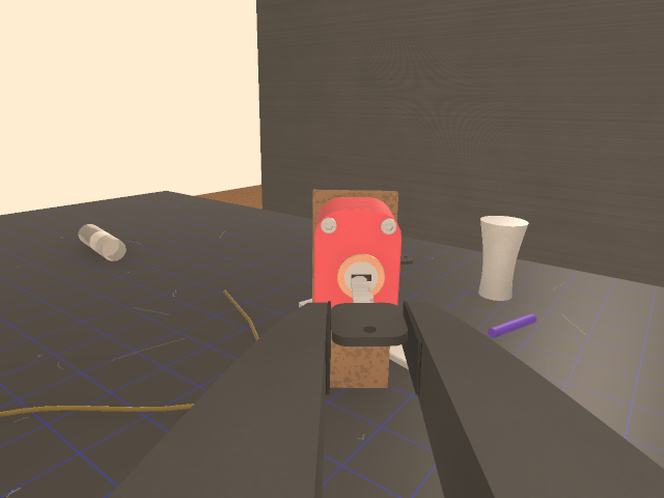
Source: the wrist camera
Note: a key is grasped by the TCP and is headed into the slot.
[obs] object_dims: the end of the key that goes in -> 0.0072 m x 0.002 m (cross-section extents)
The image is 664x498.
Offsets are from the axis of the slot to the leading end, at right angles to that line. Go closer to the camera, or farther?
Farther.

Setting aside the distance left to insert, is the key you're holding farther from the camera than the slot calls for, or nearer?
Nearer

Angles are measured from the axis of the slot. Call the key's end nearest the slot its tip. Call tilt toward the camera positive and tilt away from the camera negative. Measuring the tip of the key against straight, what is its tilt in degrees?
+2°
